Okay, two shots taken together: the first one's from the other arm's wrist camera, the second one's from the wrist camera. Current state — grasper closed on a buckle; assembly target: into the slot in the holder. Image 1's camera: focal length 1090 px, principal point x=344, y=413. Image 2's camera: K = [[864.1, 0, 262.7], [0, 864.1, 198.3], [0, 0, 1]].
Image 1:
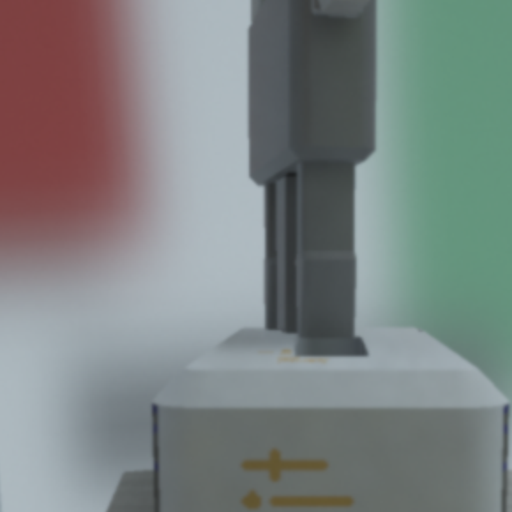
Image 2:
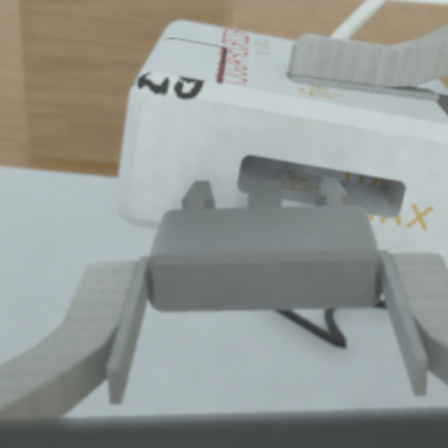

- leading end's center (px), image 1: x=305, y=333
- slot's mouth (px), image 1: x=330, y=345
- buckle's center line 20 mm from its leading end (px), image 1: x=305, y=138
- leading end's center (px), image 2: x=265, y=193
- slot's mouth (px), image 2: x=321, y=186
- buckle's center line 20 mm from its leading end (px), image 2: x=265, y=240
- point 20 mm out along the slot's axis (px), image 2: x=331, y=233
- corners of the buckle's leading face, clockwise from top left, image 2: x=193, y=180, x=337, y=177, x=337, y=207, x=195, y=210
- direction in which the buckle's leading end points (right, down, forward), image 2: [0.01, -0.34, 0.94]
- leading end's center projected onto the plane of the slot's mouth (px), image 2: x=265, y=192
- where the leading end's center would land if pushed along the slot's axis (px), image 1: x=305, y=339
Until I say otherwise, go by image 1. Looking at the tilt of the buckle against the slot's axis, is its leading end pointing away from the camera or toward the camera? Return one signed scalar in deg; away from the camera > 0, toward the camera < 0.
-1
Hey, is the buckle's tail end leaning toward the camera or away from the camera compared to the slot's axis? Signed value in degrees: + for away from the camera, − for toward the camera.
1
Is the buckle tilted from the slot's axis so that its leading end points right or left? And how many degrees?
0°
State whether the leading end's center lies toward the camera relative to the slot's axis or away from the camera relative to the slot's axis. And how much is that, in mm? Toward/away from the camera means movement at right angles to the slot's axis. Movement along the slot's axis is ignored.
9 mm away
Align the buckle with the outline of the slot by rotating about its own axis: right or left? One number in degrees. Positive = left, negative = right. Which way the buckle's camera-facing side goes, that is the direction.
12
